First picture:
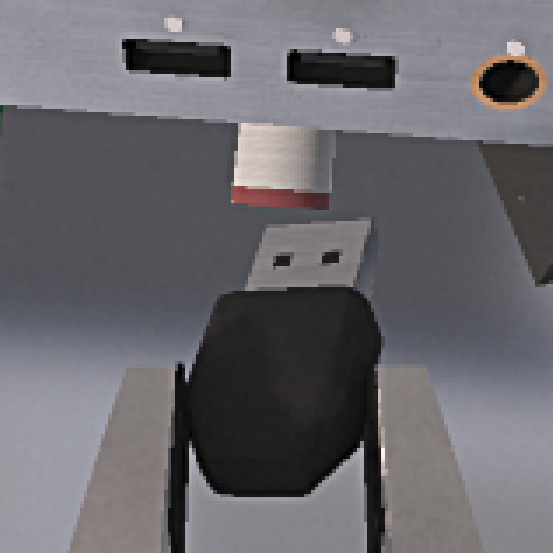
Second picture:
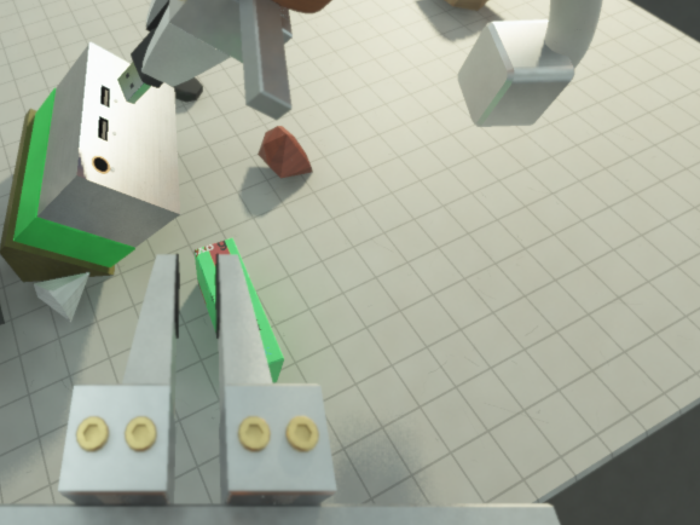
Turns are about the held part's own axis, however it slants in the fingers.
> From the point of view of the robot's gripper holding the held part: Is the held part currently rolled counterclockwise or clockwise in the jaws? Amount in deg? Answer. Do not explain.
Counterclockwise, 18°
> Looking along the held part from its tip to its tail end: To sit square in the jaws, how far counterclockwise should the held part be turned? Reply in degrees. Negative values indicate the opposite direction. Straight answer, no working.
+18
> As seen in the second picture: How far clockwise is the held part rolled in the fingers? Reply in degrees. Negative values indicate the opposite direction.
-18
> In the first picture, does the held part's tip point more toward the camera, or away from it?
Away
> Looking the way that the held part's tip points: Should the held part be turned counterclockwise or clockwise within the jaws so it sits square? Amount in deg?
Clockwise, 18°
